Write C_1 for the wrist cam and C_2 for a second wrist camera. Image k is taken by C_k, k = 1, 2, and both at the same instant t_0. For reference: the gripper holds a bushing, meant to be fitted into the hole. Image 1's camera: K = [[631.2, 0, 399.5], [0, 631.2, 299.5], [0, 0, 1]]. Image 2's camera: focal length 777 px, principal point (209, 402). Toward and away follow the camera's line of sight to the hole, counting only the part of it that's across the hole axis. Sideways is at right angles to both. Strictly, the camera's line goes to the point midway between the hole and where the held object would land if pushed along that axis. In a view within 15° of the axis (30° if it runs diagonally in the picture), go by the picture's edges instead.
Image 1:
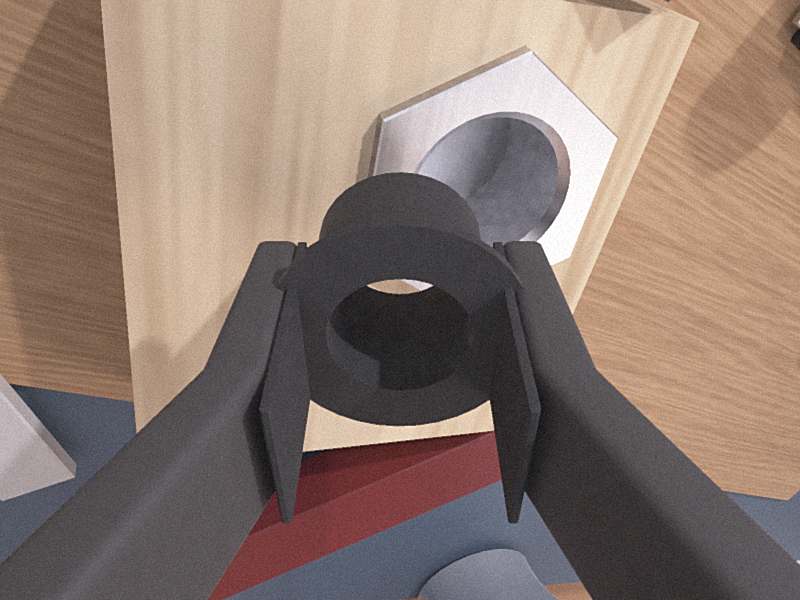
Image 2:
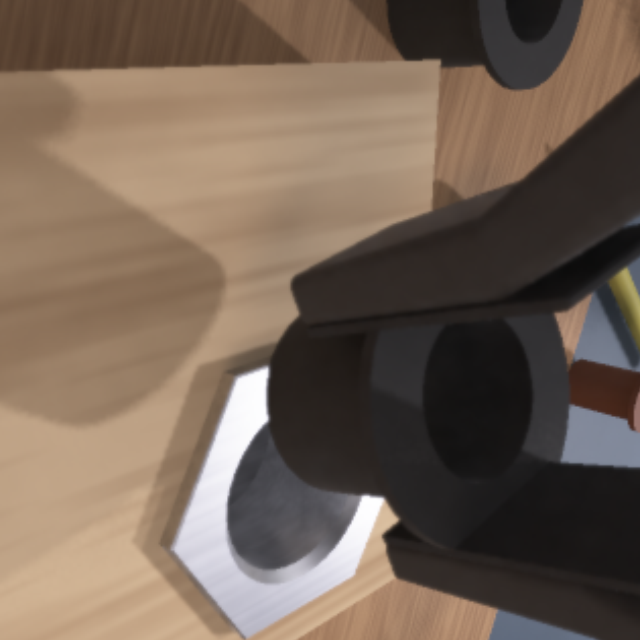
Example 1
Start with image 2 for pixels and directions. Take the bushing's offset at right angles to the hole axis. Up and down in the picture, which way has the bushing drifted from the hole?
Up
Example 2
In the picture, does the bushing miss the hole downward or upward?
It misses upward in the picture.
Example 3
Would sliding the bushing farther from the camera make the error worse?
No
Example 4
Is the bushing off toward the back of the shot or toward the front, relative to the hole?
Toward the front
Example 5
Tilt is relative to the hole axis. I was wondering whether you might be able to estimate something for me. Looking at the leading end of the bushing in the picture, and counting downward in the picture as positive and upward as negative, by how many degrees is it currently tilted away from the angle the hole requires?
+13°
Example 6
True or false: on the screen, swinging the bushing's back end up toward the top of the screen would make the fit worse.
True
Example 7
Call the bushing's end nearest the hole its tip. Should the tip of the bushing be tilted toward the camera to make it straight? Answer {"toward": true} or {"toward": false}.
{"toward": true}
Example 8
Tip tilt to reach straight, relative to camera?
11° toward the camera.
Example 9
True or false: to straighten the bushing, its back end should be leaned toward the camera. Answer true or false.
false
